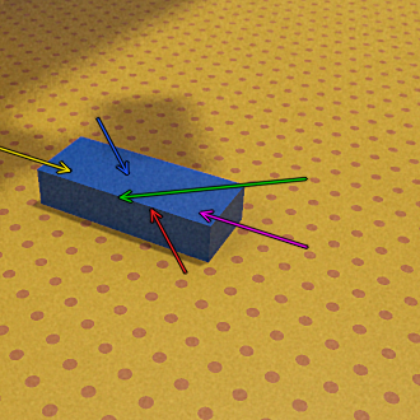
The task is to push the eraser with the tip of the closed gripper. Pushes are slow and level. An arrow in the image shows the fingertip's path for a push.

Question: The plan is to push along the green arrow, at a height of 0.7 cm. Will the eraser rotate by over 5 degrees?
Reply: Yes.
